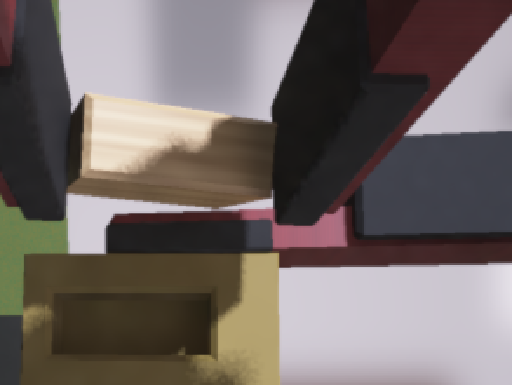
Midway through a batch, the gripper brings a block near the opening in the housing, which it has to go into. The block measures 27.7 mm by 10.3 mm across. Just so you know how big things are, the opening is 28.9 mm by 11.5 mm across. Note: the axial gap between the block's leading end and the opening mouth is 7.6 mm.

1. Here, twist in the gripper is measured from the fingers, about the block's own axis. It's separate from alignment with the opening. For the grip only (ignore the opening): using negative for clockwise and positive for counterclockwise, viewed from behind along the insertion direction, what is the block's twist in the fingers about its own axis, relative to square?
-2.5°
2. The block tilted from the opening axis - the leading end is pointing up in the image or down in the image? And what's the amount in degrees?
Up, 13.5°
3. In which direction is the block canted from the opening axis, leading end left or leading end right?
Left
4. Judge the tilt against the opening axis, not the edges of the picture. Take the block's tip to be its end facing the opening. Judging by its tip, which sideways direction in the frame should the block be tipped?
Right
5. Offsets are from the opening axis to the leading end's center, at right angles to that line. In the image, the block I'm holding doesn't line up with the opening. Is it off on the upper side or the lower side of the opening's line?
upper
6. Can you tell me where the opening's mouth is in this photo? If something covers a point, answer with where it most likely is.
[130, 322]
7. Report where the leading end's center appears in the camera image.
[142, 171]
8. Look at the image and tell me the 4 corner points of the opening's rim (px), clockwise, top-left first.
[51, 291], [211, 291], [211, 355], [50, 353]
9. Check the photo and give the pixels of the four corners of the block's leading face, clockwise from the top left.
[67, 135], [213, 154], [210, 203], [65, 188]
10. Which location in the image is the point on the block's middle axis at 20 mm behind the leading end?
[185, 148]
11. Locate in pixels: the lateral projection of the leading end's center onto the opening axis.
[126, 317]
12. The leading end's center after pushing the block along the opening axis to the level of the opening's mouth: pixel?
[144, 187]
